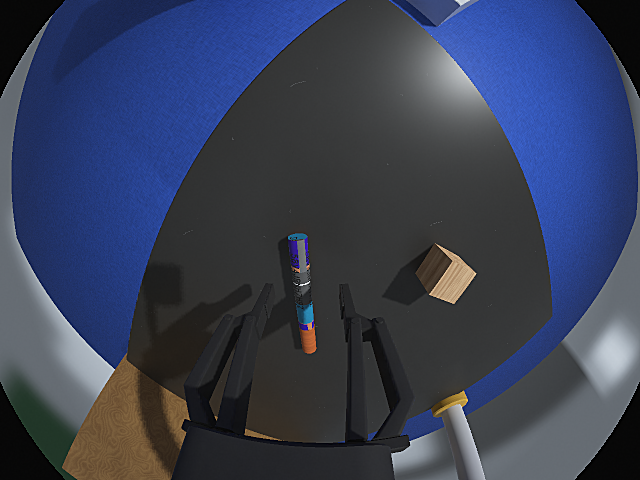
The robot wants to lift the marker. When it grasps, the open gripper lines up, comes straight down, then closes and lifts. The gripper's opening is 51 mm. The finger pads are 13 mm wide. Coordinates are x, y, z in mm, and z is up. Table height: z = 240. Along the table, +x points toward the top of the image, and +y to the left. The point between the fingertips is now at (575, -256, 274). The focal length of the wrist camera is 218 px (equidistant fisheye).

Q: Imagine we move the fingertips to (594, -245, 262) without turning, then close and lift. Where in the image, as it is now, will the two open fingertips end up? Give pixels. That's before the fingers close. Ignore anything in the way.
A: (262, 260) and (325, 261)

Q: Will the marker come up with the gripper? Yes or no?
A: No

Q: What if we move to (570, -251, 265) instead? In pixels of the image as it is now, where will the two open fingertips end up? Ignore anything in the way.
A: (271, 287) and (332, 288)

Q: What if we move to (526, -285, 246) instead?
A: (313, 312) and (363, 311)

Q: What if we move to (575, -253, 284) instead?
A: (267, 297) and (335, 298)
